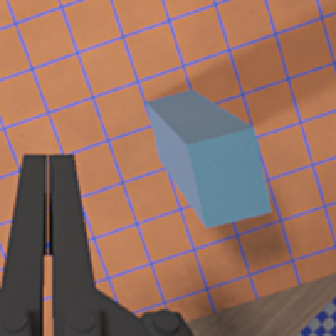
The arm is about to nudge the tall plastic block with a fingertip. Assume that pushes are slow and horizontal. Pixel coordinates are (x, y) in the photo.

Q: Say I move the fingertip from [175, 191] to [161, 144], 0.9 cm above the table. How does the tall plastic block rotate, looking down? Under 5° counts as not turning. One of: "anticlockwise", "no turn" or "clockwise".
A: clockwise
